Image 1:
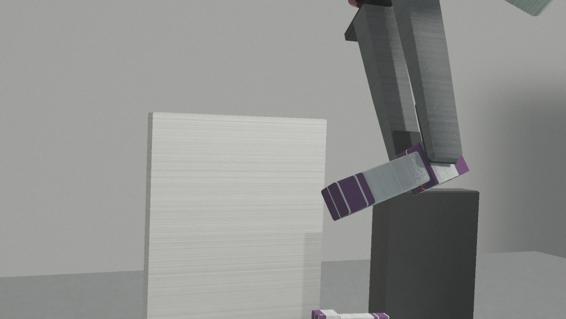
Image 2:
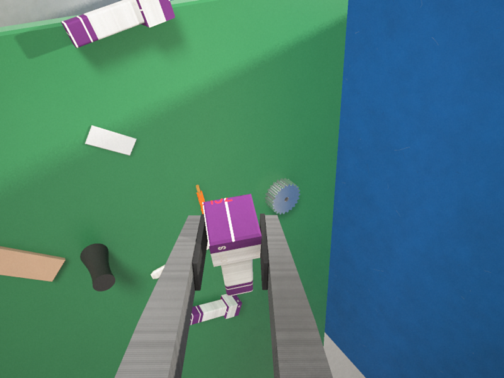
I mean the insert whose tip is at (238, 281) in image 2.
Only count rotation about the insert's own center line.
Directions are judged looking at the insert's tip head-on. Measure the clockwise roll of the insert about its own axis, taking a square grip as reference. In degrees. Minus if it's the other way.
11

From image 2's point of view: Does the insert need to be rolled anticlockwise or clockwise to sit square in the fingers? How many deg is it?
Clockwise, 11°

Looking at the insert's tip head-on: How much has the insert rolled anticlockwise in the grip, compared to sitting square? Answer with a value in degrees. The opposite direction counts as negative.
-11
